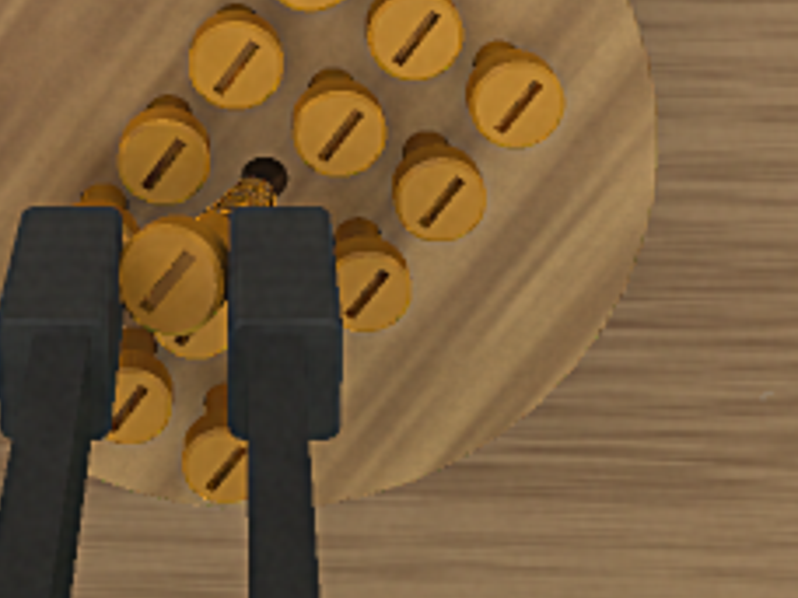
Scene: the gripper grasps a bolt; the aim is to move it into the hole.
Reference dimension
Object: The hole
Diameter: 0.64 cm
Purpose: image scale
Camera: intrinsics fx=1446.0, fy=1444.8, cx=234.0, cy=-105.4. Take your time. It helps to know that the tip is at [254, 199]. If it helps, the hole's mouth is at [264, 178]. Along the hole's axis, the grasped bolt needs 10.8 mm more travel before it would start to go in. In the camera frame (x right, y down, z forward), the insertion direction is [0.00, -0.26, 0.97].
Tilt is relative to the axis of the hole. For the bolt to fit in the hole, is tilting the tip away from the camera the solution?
No
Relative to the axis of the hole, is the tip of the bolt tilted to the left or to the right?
right
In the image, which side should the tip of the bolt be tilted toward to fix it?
Left
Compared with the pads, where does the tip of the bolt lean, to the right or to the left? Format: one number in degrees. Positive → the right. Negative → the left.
+14
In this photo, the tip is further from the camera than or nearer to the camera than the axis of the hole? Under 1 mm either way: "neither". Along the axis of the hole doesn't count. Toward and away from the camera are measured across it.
nearer
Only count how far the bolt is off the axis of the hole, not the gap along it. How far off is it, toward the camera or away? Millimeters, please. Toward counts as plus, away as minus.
+2.4 mm
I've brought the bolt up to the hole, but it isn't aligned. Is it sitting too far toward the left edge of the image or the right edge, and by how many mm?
The left edge, 1.4 mm
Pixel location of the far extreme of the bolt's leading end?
[253, 222]
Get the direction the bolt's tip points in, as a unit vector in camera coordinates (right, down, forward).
[0.25, -0.02, 0.97]
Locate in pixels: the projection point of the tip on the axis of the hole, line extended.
[265, 217]
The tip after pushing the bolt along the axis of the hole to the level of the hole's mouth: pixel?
[253, 162]
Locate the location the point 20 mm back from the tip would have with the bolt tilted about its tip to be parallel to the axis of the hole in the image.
[256, 282]
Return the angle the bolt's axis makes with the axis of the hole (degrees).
20°
